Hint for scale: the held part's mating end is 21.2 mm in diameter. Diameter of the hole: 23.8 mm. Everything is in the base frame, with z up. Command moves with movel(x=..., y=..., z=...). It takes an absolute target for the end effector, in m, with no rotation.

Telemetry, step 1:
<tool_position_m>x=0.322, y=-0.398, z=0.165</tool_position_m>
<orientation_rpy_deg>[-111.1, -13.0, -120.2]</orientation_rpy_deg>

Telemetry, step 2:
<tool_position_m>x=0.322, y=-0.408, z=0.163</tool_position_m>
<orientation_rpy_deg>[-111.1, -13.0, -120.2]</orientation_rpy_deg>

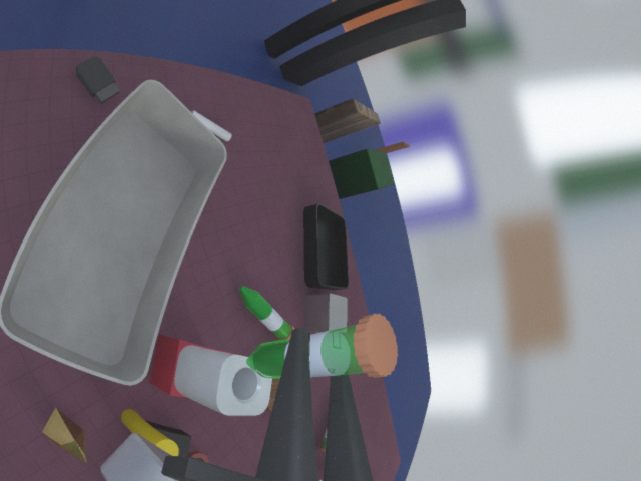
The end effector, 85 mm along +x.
movel(x=0.407, y=-0.408, z=0.163)
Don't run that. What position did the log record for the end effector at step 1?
x=0.322, y=-0.398, z=0.165
